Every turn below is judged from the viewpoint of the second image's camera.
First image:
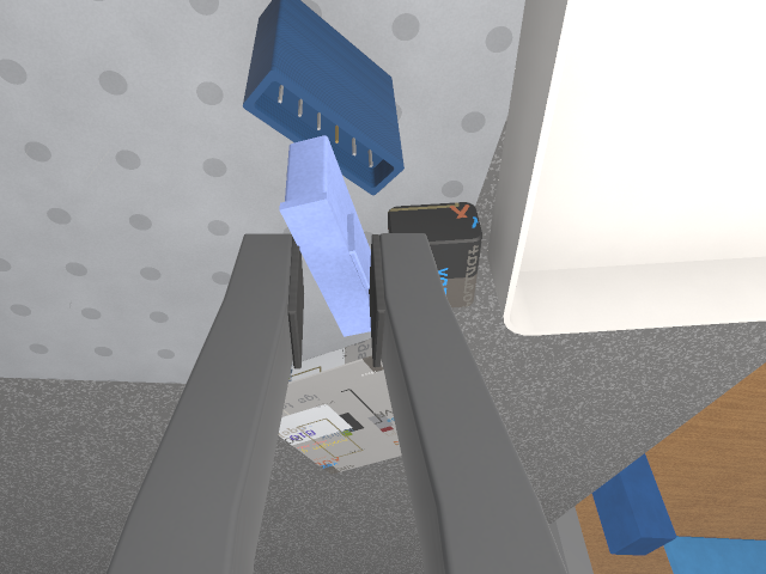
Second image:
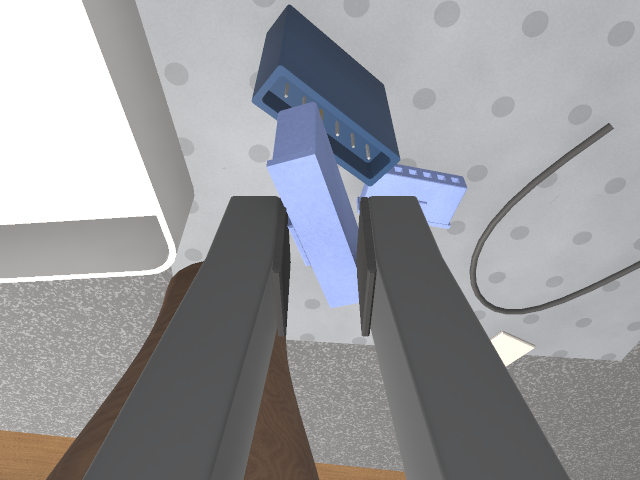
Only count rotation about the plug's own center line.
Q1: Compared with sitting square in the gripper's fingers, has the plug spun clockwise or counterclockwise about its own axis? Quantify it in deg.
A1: 17° counterclockwise
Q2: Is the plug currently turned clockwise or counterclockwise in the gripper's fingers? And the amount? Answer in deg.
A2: 17° counterclockwise
